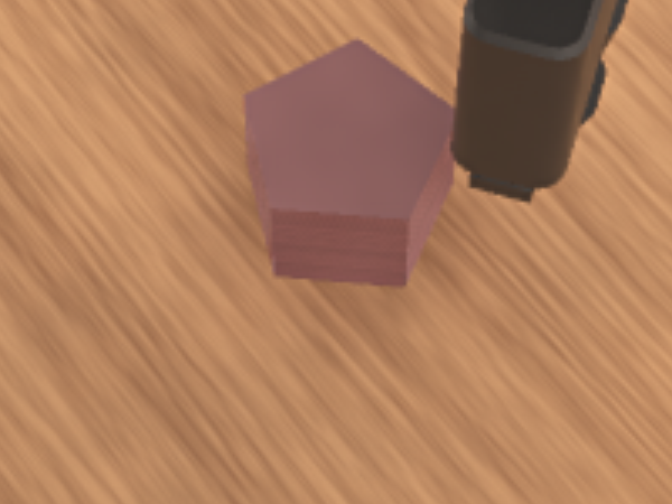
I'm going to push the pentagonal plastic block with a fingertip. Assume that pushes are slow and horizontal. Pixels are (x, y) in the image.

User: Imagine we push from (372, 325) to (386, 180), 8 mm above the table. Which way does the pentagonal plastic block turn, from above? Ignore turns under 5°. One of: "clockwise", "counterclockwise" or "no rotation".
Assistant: counterclockwise

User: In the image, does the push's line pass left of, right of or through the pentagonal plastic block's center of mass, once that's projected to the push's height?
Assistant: Right of it

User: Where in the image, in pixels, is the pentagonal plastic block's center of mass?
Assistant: (347, 169)

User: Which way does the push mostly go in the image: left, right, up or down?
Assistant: up
